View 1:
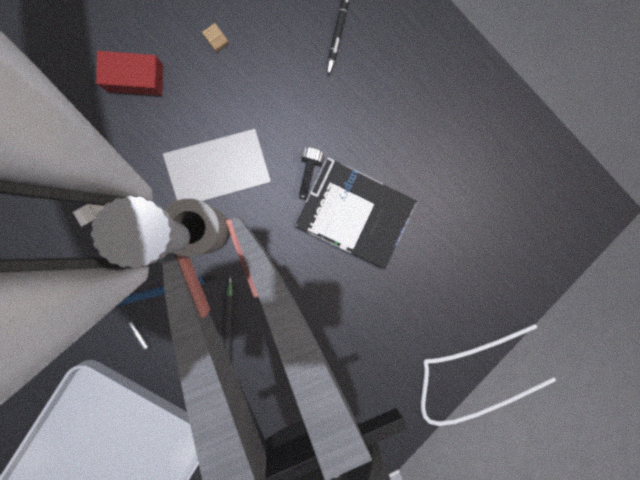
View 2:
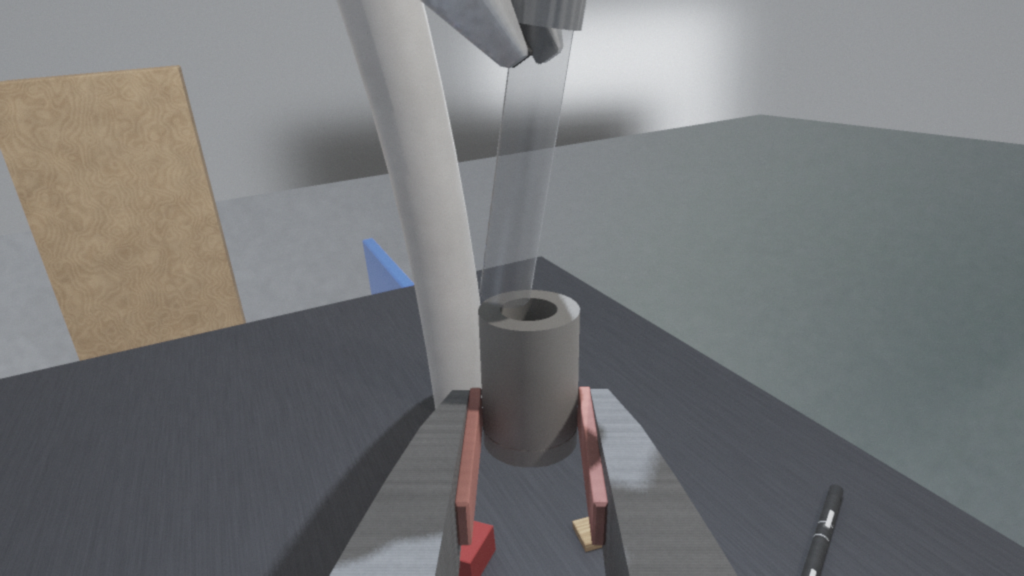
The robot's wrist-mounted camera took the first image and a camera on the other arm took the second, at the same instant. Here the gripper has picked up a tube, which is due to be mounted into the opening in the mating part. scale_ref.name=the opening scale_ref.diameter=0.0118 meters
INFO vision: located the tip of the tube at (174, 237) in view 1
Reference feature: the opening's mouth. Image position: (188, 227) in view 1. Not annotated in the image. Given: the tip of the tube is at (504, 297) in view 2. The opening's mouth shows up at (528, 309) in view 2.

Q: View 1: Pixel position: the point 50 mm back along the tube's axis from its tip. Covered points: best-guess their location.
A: (142, 233)

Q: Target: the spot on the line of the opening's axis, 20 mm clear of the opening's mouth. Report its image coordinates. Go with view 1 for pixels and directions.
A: (170, 224)

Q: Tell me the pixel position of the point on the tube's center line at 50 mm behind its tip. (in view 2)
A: (543, 29)

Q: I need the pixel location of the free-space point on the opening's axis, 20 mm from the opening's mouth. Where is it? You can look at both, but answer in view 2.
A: (527, 213)

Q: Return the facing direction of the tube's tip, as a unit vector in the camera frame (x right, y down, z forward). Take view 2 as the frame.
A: [-0.13, 0.90, 0.42]

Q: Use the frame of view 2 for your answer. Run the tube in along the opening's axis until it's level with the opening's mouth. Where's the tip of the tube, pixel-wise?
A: (504, 313)

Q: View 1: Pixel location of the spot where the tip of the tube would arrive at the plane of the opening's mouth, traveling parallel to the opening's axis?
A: (177, 237)

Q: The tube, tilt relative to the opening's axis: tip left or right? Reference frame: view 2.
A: left

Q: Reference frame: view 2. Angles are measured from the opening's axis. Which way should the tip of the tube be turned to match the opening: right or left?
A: Right

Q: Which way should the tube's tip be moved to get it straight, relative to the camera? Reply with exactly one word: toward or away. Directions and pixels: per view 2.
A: toward

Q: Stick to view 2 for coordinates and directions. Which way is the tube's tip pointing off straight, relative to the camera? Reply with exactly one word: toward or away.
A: away

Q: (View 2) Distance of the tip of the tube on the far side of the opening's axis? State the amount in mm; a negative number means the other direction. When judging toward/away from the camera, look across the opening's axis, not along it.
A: -2

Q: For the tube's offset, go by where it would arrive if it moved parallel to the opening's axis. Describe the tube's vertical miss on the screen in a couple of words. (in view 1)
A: Too far down

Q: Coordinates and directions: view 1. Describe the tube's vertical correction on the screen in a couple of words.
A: Move it up

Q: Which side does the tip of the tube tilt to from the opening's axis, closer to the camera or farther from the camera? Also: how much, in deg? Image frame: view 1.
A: farther, 9 degrees

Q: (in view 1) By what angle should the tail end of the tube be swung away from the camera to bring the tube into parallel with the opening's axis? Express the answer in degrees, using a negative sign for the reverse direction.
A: +9

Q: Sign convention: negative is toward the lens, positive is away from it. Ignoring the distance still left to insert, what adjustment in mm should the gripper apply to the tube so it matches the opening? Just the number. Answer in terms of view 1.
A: -4

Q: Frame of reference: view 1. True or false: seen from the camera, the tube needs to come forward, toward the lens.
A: True
